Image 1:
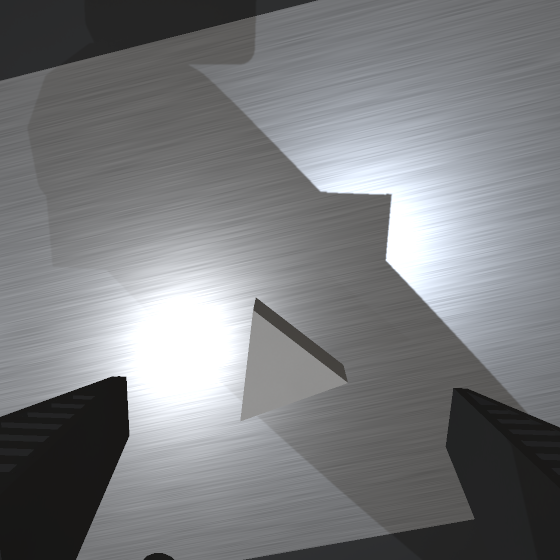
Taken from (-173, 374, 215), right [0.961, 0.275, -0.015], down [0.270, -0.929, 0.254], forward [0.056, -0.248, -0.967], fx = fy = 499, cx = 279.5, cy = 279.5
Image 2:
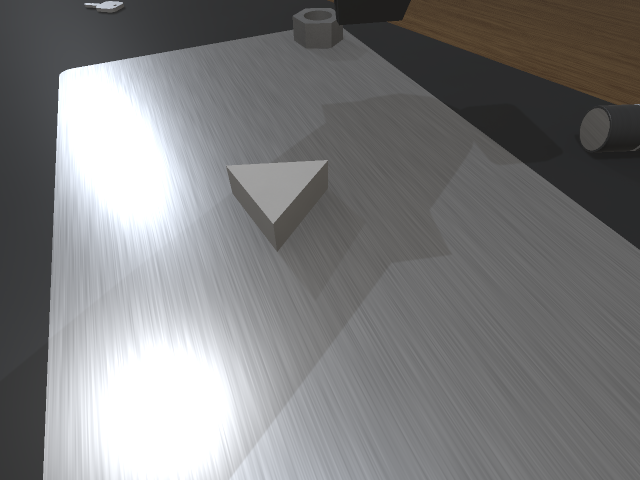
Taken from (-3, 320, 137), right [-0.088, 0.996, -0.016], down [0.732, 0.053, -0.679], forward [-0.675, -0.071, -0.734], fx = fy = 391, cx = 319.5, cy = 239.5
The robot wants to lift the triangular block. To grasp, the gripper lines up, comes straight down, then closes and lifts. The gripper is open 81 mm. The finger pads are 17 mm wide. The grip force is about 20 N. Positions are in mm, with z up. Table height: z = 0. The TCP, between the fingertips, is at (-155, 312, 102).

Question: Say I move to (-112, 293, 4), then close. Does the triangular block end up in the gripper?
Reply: No.

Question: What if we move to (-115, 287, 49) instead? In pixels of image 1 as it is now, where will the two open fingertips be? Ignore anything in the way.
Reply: (264, 423) and (483, 430)

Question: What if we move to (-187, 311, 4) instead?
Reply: (124, 278) and (309, 284)

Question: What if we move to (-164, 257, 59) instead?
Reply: (109, 472) and (333, 480)

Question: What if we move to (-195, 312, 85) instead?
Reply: (7, 339) and (295, 349)

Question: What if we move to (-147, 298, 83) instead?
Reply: (164, 424) and (438, 434)
